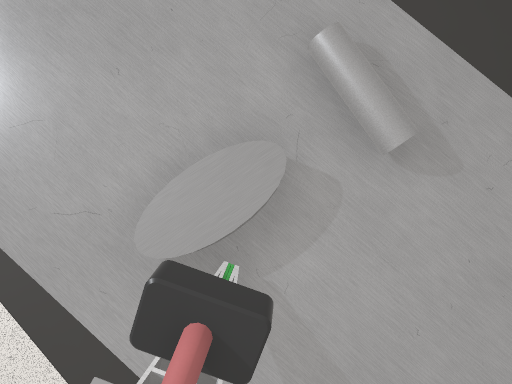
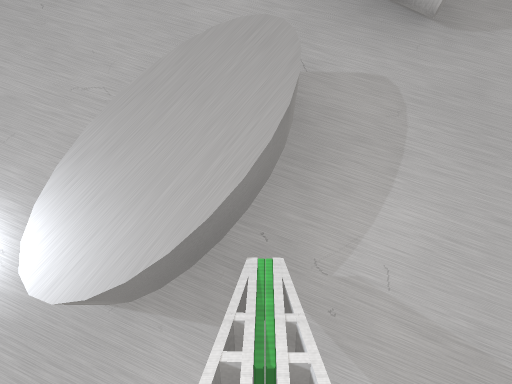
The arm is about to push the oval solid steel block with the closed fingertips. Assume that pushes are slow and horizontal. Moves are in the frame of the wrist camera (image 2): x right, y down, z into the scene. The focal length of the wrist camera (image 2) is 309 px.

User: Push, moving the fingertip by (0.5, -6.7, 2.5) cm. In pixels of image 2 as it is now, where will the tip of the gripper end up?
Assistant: (275, 100)

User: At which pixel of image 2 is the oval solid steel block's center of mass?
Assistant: (187, 155)

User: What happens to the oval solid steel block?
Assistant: It slides, and turns counterclockwise by about 15° (seen from above).

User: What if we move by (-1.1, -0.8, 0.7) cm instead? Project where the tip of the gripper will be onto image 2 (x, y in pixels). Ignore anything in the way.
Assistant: (235, 245)

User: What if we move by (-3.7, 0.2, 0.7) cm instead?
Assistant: (164, 271)
